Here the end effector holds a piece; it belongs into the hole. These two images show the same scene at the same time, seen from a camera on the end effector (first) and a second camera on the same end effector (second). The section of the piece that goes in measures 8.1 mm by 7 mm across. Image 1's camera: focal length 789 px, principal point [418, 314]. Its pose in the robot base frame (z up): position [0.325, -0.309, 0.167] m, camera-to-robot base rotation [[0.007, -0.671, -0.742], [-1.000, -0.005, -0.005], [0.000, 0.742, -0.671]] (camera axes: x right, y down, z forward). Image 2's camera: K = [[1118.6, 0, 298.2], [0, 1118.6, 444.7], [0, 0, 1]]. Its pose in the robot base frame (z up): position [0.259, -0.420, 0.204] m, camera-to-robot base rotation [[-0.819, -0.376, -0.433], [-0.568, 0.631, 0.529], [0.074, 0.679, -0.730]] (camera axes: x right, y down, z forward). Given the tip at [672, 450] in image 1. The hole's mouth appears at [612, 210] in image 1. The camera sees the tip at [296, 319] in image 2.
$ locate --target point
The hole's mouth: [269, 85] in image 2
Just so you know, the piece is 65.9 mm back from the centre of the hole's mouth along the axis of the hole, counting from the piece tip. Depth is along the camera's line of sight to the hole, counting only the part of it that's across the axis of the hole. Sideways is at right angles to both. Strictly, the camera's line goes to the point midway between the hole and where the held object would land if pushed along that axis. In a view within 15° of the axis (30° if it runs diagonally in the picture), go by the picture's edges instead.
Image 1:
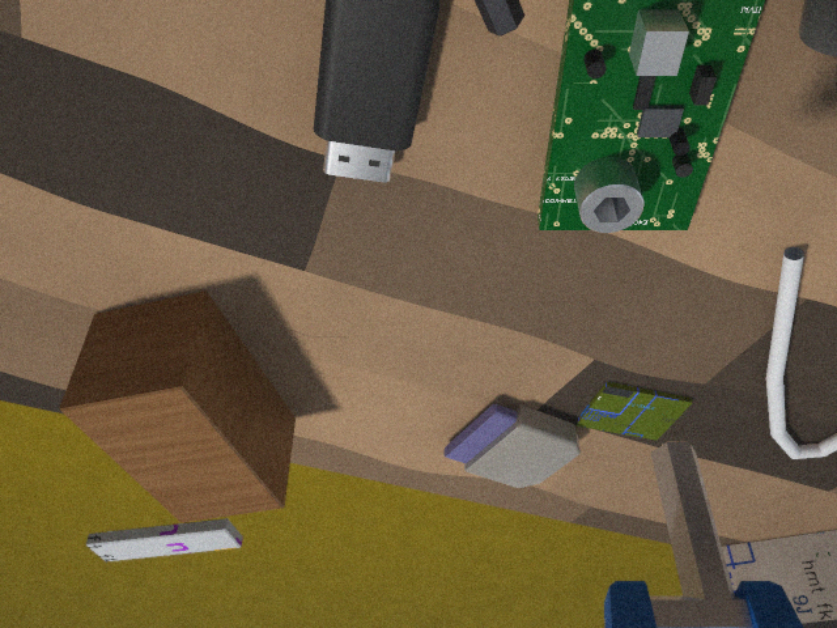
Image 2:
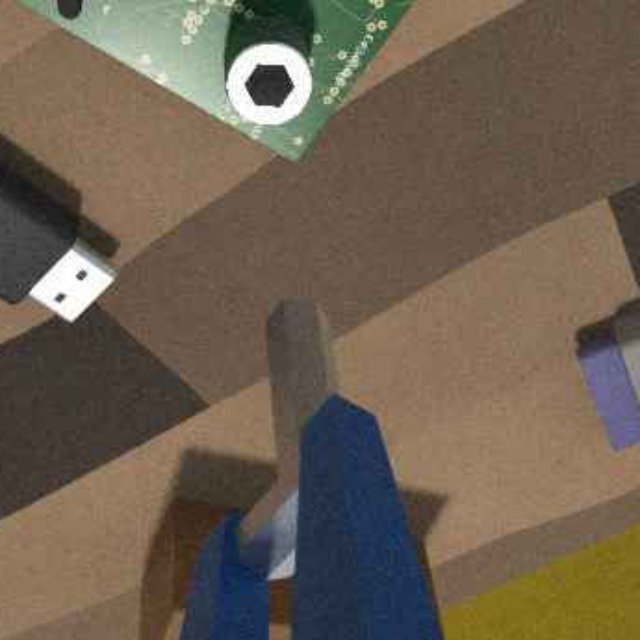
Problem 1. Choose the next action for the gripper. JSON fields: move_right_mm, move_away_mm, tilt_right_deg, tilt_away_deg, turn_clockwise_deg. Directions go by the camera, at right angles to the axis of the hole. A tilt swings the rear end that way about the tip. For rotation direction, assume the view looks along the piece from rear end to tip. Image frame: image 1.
{"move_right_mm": 0.0, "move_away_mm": 0.2, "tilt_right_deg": 0, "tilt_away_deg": 0, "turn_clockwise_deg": 0}
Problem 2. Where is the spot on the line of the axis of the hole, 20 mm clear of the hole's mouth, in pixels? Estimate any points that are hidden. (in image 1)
[627, 270]
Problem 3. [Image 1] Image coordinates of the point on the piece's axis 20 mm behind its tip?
[699, 557]
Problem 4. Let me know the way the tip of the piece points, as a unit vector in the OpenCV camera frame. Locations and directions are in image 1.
[0.00, -0.74, 0.67]
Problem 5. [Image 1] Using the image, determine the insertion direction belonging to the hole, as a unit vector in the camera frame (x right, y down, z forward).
[0.00, -0.74, 0.67]
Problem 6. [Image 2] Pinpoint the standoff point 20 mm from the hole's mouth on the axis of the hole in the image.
[276, 143]
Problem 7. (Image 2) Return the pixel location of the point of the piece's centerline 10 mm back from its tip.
[303, 370]
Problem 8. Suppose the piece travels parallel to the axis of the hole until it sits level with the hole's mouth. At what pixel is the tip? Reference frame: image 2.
[268, 85]
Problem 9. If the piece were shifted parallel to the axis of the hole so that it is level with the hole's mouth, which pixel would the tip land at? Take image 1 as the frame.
[612, 209]
